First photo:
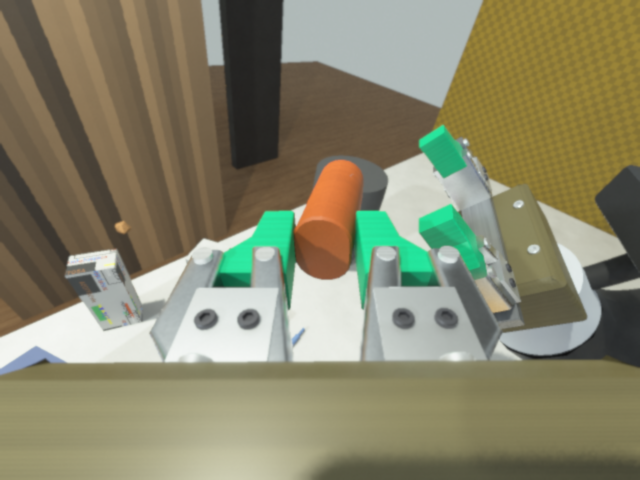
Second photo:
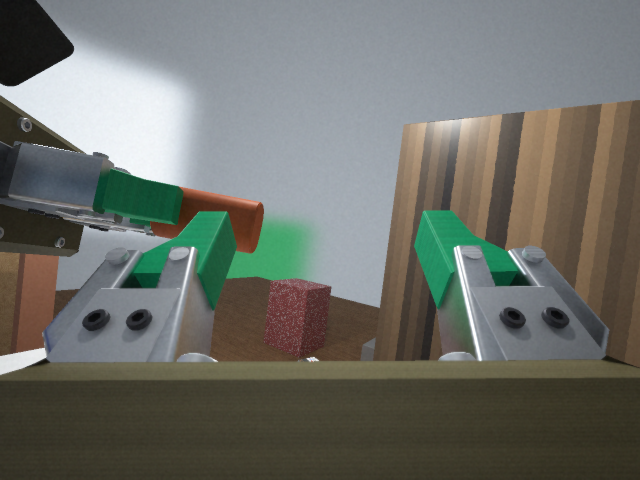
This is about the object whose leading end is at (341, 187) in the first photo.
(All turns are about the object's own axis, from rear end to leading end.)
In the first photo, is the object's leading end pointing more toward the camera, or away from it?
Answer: Away
